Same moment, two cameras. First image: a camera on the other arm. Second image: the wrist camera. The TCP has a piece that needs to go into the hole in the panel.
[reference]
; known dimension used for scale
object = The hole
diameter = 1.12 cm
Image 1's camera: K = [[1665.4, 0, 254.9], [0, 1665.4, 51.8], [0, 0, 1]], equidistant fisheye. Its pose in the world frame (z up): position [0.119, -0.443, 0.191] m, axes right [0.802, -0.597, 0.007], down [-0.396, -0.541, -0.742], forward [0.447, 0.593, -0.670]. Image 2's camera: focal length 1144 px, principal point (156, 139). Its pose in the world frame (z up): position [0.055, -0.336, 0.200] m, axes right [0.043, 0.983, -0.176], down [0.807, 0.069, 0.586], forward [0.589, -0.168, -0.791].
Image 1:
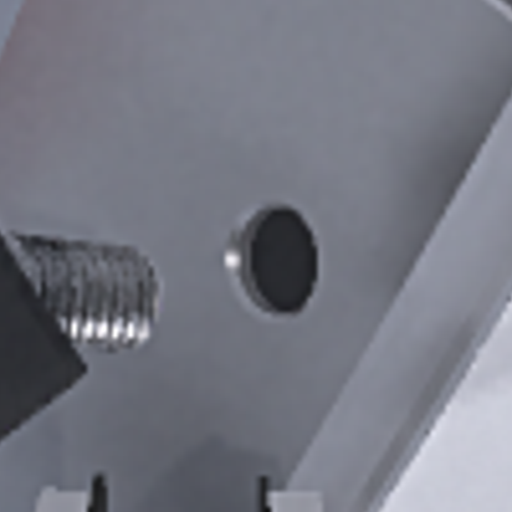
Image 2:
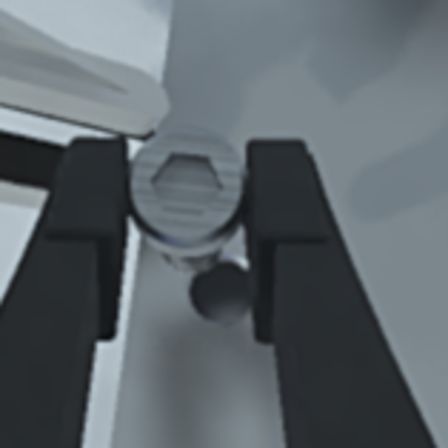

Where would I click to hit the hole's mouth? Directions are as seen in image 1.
(271, 261)
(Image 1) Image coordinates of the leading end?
(128, 299)
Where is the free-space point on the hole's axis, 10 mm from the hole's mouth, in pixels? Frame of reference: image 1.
(201, 266)
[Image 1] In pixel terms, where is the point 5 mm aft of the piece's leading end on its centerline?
(86, 296)
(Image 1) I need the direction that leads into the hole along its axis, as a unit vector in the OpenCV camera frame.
[0.69, 0.04, 0.73]
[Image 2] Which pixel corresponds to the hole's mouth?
(221, 289)
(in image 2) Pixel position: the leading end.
(192, 242)
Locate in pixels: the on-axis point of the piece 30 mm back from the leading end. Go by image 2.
(186, 190)
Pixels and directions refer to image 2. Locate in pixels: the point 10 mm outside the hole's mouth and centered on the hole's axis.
(216, 271)
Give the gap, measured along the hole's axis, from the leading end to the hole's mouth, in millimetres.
21.3 mm
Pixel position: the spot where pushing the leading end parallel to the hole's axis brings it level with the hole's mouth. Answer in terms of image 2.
(204, 282)
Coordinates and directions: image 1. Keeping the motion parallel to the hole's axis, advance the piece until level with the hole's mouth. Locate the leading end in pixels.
(284, 285)
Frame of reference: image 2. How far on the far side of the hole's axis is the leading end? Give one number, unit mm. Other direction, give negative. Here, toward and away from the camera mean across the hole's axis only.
1.9
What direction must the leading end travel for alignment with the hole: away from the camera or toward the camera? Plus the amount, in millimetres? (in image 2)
toward, 1.9 mm
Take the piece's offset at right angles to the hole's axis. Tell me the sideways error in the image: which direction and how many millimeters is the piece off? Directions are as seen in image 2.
Left, 2.3 mm
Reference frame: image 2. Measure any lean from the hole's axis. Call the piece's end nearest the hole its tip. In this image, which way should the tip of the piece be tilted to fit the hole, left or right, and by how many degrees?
Right, 3 degrees
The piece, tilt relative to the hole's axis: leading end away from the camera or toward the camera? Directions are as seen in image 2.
away
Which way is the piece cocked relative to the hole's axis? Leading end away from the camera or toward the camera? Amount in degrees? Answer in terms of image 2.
away, 7°
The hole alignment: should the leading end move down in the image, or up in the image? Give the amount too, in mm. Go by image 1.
up, 2.6 mm
